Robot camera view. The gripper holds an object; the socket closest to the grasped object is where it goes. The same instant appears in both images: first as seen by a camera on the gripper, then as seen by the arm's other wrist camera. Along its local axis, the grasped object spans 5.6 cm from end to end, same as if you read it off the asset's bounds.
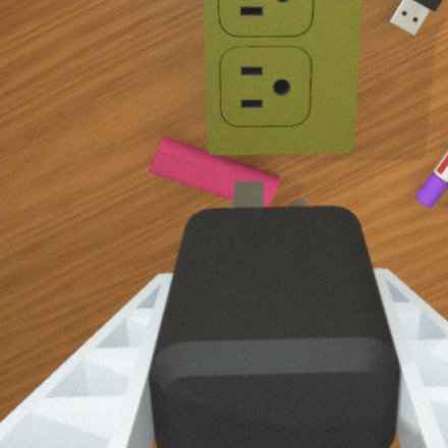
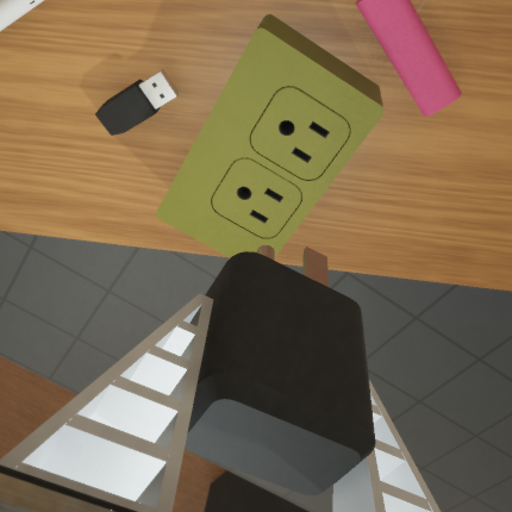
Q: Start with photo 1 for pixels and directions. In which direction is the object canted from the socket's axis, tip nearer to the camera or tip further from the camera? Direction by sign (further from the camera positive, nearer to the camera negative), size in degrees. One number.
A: 0
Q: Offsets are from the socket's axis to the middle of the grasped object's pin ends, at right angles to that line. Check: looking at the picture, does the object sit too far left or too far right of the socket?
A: Too far left
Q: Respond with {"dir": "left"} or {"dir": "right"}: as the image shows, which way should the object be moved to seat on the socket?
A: {"dir": "right"}
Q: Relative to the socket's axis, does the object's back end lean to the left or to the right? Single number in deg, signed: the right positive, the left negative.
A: -3
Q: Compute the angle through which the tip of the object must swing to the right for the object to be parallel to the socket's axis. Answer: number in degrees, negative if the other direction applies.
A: -3
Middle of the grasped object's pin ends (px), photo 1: (272, 207)
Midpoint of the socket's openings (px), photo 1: (265, 87)
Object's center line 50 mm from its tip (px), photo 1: (275, 387)
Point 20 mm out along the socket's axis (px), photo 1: (268, 106)
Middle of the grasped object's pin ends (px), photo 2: (285, 261)
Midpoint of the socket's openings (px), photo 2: (299, 135)
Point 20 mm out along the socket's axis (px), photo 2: (295, 156)
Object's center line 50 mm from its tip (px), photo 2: (273, 422)
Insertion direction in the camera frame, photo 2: [0.11, -0.56, 0.82]
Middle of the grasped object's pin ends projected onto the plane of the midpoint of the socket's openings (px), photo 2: (305, 137)
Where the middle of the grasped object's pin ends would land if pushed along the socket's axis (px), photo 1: (259, 89)
